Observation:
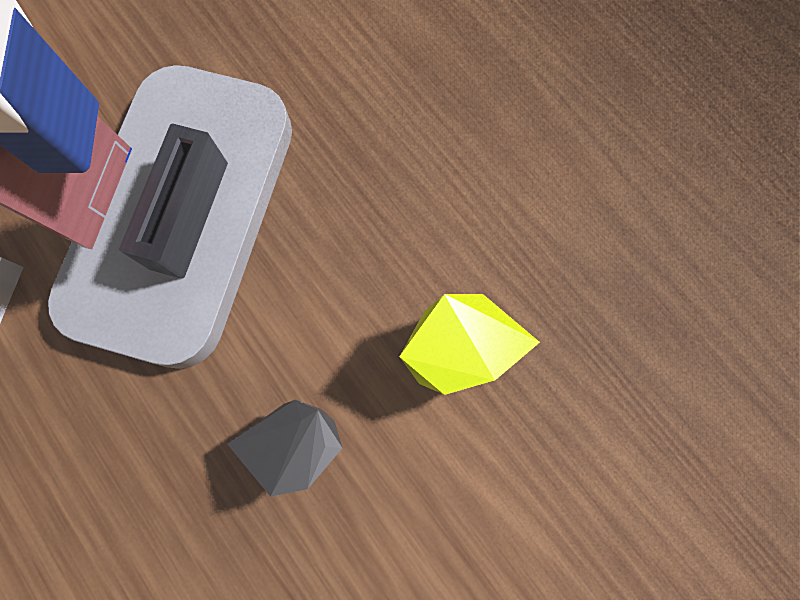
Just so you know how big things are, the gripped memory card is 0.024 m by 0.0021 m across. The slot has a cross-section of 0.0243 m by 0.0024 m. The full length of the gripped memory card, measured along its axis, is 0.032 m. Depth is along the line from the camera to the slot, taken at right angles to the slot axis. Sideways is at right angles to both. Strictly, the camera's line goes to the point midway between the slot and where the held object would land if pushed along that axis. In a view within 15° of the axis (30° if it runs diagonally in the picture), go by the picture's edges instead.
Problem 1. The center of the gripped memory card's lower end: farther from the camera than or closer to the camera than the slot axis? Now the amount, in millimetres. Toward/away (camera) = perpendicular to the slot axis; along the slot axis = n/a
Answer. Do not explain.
8 mm farther

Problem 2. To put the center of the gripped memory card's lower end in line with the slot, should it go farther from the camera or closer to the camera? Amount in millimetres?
8 mm closer

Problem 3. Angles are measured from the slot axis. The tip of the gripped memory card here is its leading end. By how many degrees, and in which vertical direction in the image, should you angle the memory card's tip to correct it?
2° down

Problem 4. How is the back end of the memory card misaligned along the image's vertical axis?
Tilted down

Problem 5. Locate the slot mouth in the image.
x=165, y=190

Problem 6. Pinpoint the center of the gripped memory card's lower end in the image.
x=108, y=197

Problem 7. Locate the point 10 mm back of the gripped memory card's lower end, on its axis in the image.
x=81, y=178

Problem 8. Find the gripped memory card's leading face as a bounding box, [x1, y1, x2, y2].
[83, 146, 132, 250]

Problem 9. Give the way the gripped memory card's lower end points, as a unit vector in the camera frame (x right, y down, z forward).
[0.04, 0.21, 0.98]

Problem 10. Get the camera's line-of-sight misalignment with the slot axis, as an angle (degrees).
33

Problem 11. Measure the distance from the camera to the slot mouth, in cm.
13.7 cm

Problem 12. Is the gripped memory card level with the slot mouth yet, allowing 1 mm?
Yes

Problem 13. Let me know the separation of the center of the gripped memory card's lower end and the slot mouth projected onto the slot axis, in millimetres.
1

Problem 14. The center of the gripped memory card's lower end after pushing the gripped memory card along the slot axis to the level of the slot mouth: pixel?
x=109, y=198

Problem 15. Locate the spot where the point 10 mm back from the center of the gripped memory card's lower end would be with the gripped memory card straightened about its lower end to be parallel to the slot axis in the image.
x=83, y=177

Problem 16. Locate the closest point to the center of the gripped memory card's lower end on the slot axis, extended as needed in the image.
x=164, y=189
